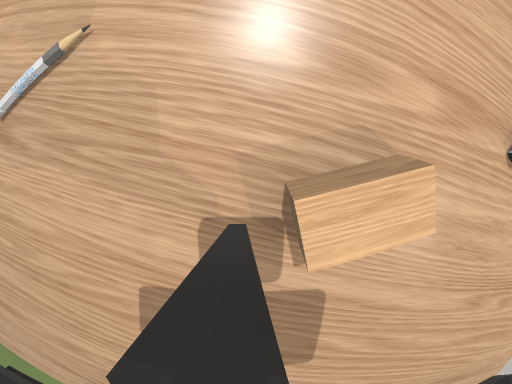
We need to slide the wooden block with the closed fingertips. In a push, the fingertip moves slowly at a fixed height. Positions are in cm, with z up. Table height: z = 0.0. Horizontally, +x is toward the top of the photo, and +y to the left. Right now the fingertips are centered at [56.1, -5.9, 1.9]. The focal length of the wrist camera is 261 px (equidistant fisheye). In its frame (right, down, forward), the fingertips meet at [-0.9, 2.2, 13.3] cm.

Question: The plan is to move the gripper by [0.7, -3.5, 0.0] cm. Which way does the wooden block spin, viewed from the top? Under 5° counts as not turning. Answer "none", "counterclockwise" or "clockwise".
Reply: none

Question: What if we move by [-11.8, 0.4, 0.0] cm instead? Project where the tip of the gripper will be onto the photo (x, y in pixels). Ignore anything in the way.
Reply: [237, 372]

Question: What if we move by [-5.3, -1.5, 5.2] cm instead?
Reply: [268, 383]
